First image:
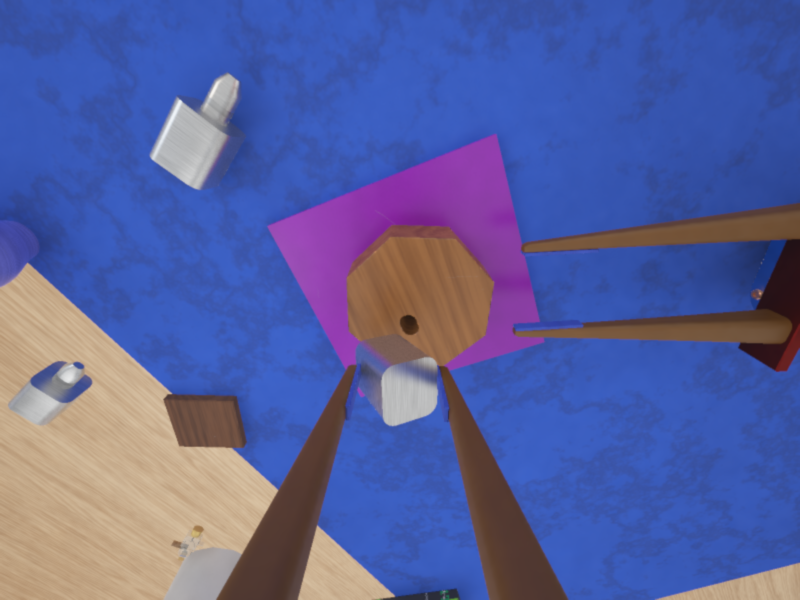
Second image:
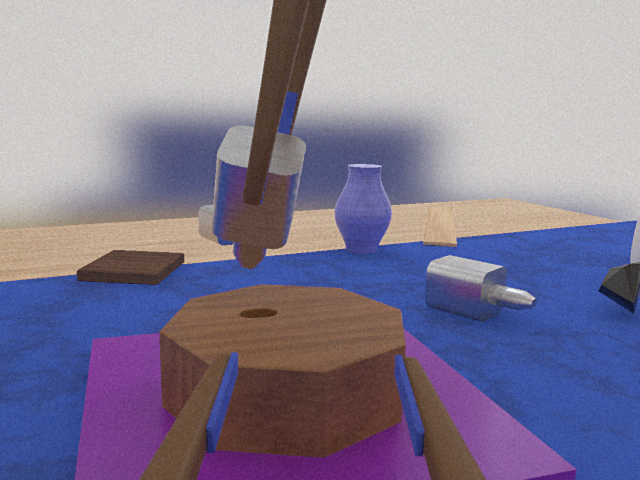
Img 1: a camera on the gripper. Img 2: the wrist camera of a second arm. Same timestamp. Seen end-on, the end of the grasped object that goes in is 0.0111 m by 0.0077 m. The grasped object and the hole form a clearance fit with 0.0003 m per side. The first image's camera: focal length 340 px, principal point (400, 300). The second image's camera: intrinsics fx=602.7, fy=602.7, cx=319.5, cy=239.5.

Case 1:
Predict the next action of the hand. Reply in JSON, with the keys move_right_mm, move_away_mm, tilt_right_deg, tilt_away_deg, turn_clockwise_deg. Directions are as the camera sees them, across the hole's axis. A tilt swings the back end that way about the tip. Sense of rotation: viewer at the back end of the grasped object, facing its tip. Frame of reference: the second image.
{"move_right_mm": 3.4, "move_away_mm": -21.7, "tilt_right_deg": -6, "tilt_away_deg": 28, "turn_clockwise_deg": -22}

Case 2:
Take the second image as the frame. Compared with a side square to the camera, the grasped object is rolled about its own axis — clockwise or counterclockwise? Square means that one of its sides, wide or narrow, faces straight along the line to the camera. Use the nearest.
Clockwise

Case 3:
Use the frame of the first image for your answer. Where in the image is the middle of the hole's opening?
(409, 325)

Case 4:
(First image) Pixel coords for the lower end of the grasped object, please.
(365, 347)

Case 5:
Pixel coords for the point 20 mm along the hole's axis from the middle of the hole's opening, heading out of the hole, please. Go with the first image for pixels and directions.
(410, 348)

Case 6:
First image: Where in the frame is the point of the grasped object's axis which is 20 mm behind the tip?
(382, 364)

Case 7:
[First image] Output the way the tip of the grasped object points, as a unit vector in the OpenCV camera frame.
[-0.44, -0.22, 0.87]

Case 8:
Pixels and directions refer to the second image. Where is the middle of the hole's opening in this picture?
(258, 312)

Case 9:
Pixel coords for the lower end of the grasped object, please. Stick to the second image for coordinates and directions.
(247, 264)

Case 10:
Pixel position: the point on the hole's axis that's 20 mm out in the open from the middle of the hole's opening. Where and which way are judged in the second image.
(258, 249)

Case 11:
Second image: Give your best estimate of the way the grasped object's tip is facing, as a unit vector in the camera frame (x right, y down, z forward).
[-0.17, 0.76, 0.63]

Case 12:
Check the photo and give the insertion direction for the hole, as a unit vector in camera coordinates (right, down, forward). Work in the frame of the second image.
[-0.02, 0.98, 0.22]

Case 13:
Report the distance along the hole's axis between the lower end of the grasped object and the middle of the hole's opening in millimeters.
9.5 mm

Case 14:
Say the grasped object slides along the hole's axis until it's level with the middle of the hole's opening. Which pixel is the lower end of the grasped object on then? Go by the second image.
(247, 291)

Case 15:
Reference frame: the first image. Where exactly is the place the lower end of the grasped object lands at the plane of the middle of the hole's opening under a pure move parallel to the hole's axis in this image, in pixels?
(367, 337)

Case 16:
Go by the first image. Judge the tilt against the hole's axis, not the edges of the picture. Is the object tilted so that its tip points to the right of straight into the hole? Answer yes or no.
no

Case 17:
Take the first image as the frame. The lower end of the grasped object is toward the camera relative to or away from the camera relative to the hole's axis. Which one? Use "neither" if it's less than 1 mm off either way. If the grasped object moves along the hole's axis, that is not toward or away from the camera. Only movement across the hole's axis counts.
Away
